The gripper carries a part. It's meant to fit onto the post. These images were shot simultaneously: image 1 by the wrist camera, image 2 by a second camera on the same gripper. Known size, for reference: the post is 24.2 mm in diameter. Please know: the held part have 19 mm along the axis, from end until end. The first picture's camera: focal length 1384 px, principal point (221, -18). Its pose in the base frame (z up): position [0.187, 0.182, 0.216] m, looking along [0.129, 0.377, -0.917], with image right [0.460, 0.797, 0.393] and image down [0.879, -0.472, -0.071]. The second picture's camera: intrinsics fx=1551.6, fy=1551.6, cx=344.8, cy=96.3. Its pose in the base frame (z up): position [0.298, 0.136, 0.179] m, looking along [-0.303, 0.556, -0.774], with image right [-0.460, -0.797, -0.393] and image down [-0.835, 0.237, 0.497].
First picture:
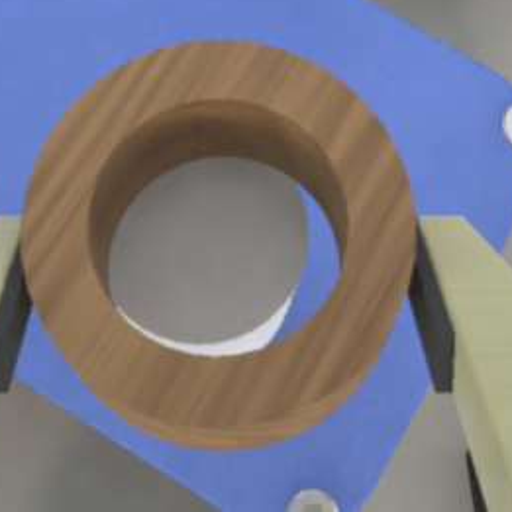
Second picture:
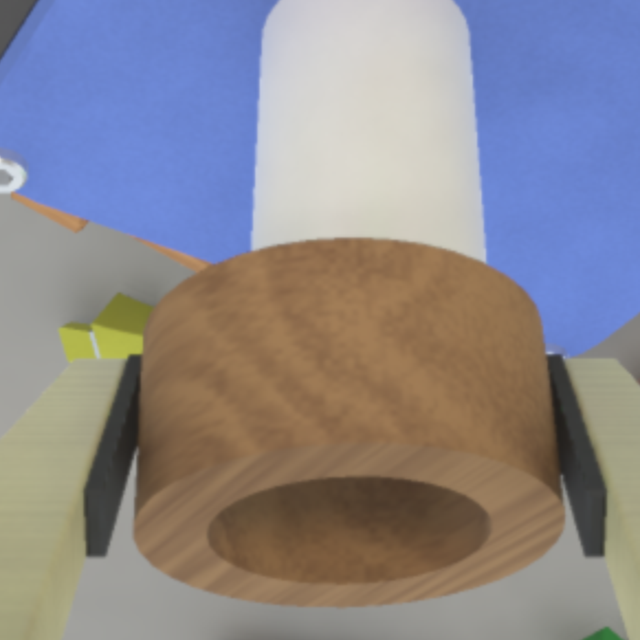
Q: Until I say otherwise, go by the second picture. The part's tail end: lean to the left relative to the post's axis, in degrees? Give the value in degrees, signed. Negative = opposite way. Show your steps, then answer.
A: Leading end at (343, 341)
10 mm back along its center line: (346, 438)
If it were straight, that would be at (343, 433)
The difference has a component of 3.3 px to the right
At about 10.94 px/mm, that's 3.3 / 10.94 = 0.3 mm
Its tail end leans asin(0.3 / 10) = 2° that way, so its leading end points to the left
Answer: -2
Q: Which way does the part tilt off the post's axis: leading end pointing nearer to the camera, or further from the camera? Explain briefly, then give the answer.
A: Leading end at (343, 341)
10 mm back along its center line: (346, 438)
If it were straight, that would be at (343, 433)
The difference has a component of 5.3 px further from the camera
At about 5.61 px/mm, that's 5.3 / 5.61 = 0.9 mm
Its tail end leans asin(0.9 / 10) = 5° that way, so its leading end points nearer to the camera
Answer: nearer
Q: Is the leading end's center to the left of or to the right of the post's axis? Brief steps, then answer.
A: Leading end at (343, 341), post at (369, 347)
Gap along the axis ≈ 1.9 mm
Pushed straight on, it lands at (343, 324)
Its miss has a component of 26.3 px to the left
Scale that way ≈ 10.27 px/mm
Offset = 26.3 / 10.27 = 2.6 mm
Answer: left
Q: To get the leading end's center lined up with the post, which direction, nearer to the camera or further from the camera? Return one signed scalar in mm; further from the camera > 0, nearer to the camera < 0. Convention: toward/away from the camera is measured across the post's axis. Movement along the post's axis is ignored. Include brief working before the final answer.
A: Leading end at (343, 341), post at (369, 347)
Gap along the axis ≈ 1.9 mm
Pushed straight on, it lands at (343, 324)
Its miss has a component of 23.8 px nearer to the camera
Scale that way ≈ 5.76 px/mm
Offset = 23.8 / 5.76 = 4.1 mm
Answer: 4.1
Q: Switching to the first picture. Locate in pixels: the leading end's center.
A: (223, 267)
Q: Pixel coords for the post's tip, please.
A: (200, 232)
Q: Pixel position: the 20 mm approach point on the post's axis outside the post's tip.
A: (197, 199)
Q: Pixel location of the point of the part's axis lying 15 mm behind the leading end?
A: (219, 232)
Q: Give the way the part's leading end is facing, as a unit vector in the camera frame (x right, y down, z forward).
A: [0.03, 0.42, 0.91]
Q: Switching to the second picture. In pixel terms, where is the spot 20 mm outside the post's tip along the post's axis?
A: (371, 536)
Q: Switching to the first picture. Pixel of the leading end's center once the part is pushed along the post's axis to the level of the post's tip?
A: (223, 270)
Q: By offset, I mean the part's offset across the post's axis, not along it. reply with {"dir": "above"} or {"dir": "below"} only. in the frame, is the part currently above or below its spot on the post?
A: {"dir": "below"}
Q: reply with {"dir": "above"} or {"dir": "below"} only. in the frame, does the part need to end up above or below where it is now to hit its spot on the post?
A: {"dir": "above"}
